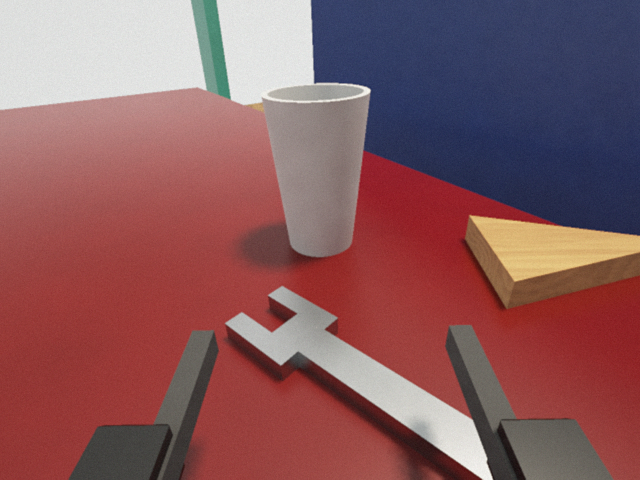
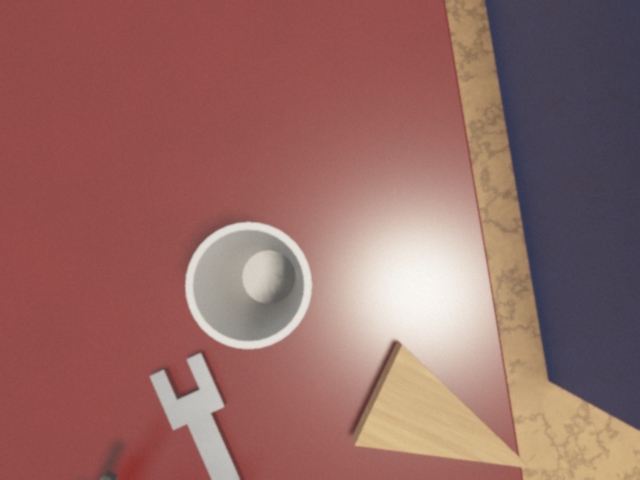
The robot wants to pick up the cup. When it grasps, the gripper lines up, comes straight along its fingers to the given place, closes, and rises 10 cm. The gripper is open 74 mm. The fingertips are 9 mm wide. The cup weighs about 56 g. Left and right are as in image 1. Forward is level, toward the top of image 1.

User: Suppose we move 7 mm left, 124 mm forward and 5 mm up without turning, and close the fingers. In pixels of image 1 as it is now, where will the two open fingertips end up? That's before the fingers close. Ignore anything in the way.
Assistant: (253, 182) and (375, 179)

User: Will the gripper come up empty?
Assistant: Yes

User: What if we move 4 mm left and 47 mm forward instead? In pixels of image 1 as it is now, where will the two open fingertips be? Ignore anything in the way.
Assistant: (232, 259) and (403, 254)

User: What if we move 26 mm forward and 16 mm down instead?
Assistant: (239, 319) and (421, 315)
